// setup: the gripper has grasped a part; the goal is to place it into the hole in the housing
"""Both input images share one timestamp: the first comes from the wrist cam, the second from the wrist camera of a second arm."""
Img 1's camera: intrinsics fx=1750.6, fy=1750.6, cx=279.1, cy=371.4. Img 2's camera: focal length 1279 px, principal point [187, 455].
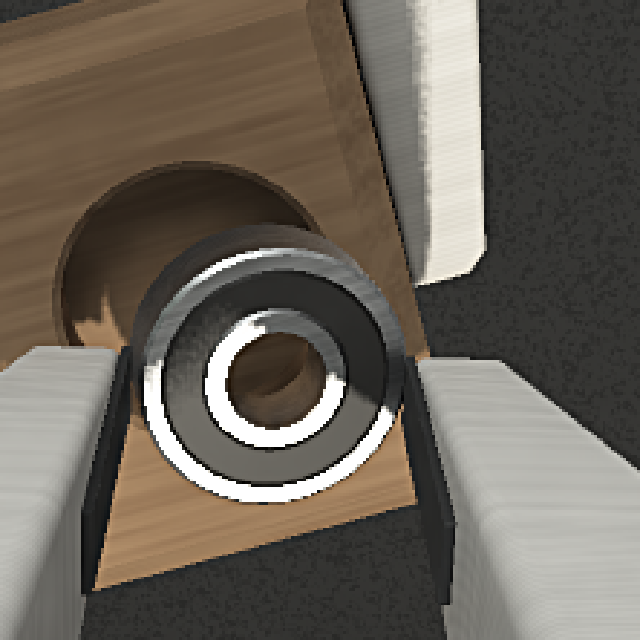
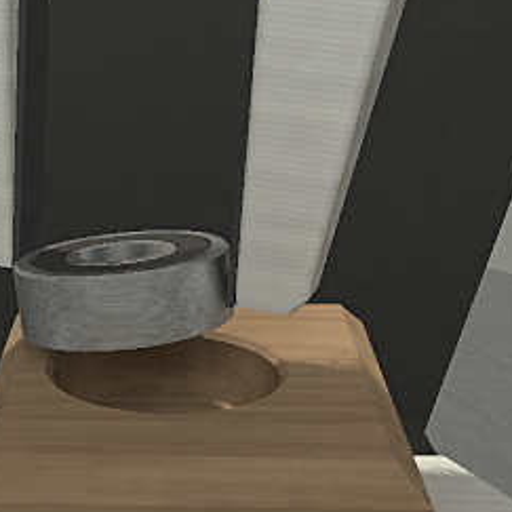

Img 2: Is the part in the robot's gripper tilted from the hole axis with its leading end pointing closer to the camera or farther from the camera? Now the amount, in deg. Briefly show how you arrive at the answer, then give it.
If it were straight, the part would be seen about 71° from end-on
It's seen about 76° from end-on
Its rear end leans 76 - 71 = 5° farther from the camera, so its leading end points closer to the camera
Final answer: 5 degrees closer
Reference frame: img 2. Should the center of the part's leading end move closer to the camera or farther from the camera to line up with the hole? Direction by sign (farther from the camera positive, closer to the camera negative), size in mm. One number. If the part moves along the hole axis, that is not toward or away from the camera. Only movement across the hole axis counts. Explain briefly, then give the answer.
Img 2: leading end at [128, 320], hole at [166, 366]
Img 1: leading end at [259, 350], hole at [197, 304]
Let g be the gap along the axis, d the offset away from img 2's camera, and s the offset to the right in img 2
s ≈ -3.1 mm
In img 2 it looks 3.6 mm out along the axis: 0.93 g + 0.36 d + 0.01 s = 3.6
In img 1 it looks 3.3 mm out along the axis: 0.28 g + 0.94 d + 0.21 s = 3.3
Solving: g = 2.6 mm, d = 3.4 mm
Final answer: -3.4
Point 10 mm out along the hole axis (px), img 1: [201, 350]
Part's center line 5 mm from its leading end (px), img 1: [274, 377]
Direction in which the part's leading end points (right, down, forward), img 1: [-0.20, -0.35, 0.91]
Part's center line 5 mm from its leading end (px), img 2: [121, 259]
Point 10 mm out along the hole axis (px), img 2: [168, 242]
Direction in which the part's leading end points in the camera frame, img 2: [0.09, 0.93, 0.35]
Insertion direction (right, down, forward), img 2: [-0.02, 0.91, 0.42]
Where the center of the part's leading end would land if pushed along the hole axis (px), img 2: [128, 351]
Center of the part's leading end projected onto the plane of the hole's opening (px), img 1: [257, 338]
